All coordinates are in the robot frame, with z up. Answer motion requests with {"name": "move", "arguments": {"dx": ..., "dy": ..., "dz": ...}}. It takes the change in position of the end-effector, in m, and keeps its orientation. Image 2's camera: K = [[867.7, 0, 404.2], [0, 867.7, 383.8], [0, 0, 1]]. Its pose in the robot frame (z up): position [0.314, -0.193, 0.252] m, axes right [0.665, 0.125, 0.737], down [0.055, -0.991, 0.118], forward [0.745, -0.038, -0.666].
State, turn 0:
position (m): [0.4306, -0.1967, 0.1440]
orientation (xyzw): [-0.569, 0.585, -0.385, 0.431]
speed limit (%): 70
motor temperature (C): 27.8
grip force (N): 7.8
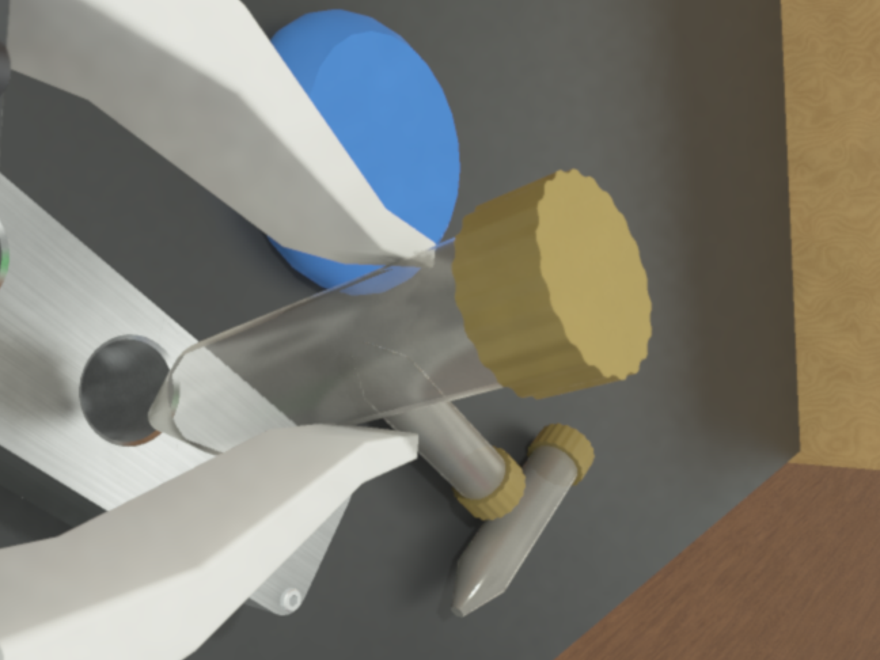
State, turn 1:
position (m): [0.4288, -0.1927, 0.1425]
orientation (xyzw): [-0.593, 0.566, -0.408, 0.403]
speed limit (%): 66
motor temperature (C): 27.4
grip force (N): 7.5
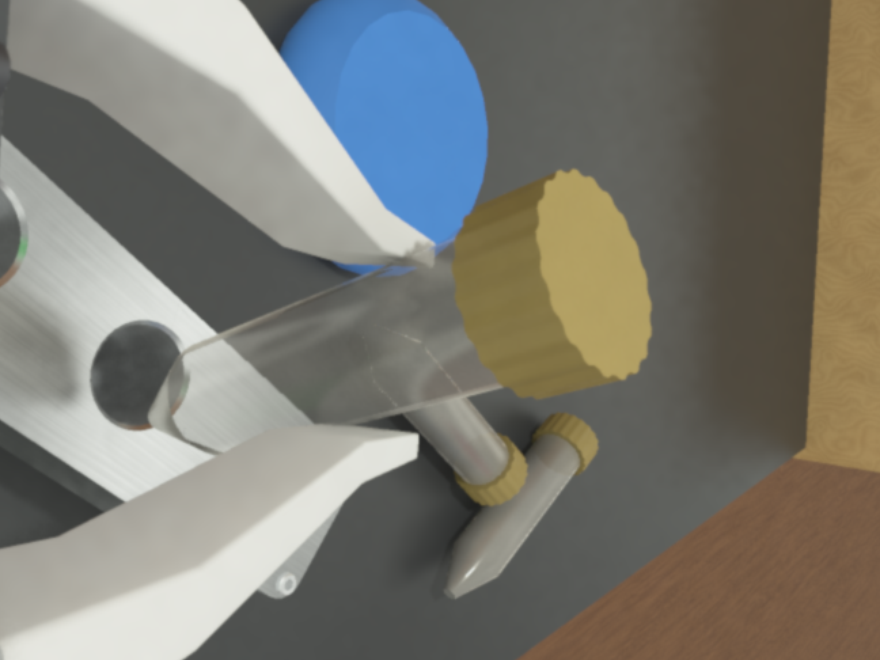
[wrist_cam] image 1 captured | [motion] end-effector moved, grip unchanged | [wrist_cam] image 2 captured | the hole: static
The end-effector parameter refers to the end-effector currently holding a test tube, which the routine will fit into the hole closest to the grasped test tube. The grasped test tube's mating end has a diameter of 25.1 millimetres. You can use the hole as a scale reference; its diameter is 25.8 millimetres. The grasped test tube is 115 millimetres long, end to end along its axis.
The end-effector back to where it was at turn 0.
{"name": "move", "arguments": {"dx": 0.0018, "dy": -0.0040, "dz": 0.0015}}
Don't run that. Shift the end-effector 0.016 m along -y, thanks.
{"name": "move", "arguments": {"dx": 0.0000, "dy": -0.0160, "dz": 0.0000}}
